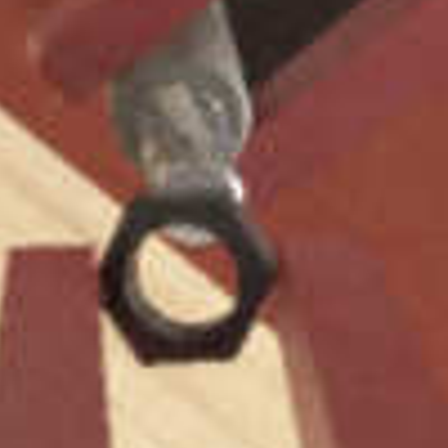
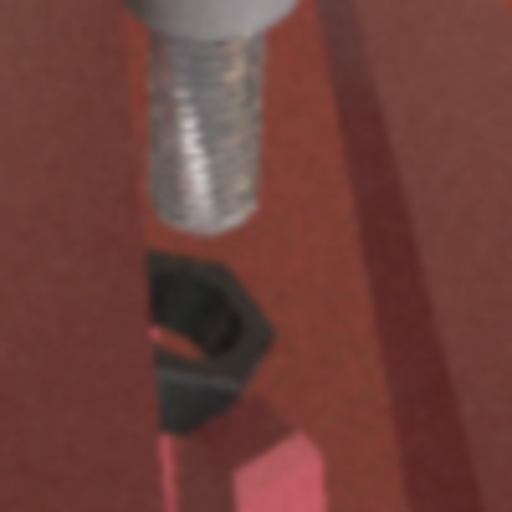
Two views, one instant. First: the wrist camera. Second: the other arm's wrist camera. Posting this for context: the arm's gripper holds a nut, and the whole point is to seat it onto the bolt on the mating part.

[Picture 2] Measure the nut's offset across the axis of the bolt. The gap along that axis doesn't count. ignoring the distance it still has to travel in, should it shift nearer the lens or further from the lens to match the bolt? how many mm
nearer the lens, 1.0 mm
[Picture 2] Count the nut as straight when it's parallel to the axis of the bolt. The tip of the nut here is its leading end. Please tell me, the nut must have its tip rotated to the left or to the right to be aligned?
To the left.
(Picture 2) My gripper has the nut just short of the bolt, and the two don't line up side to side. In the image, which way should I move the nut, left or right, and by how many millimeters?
Right, 0.9 mm
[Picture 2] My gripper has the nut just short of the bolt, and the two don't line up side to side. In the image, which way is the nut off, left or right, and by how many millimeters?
Left, 0.9 mm
